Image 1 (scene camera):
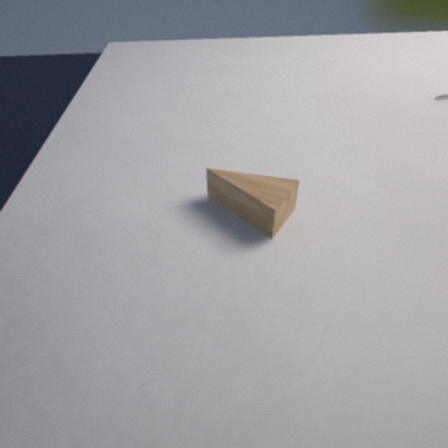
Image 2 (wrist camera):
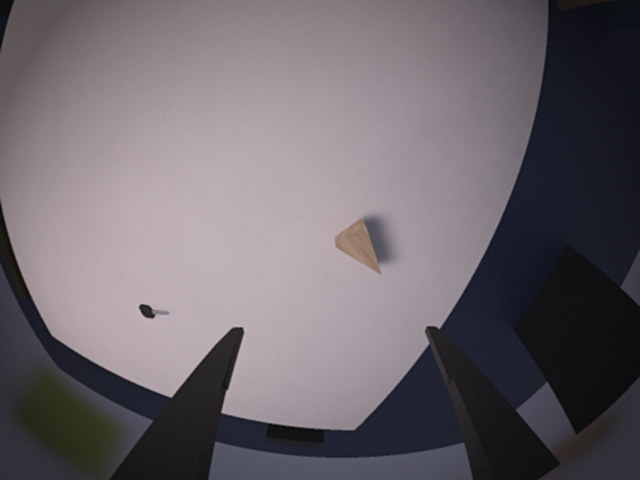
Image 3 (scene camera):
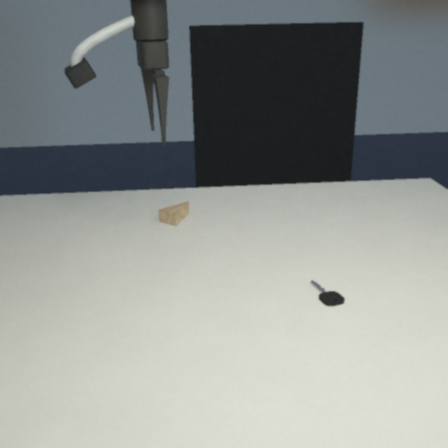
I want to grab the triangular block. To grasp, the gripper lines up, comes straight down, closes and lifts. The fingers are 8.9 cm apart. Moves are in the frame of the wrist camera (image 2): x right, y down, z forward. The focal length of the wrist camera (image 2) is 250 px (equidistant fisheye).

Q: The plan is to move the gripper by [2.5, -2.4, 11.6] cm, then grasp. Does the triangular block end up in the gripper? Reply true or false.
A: false
